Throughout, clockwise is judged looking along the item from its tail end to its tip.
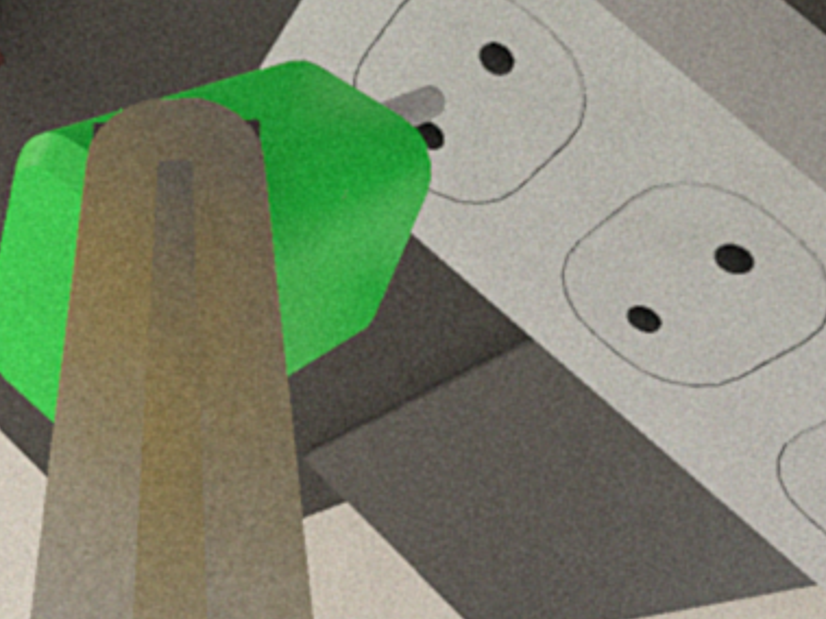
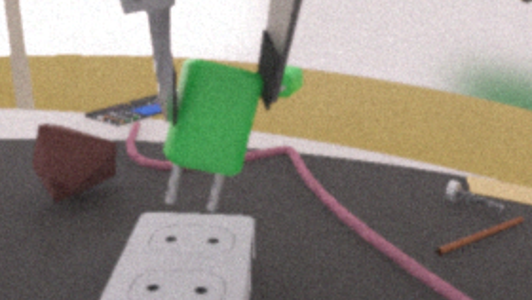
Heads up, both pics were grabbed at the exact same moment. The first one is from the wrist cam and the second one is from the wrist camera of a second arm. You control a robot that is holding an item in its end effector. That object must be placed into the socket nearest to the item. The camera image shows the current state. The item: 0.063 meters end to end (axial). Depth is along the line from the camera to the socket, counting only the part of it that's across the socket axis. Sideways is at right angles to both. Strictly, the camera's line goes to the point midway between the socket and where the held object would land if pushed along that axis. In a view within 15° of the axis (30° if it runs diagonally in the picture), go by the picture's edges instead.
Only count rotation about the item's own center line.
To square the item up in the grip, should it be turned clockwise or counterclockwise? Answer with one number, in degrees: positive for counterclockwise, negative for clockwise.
-1.0
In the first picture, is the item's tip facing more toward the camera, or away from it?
Away
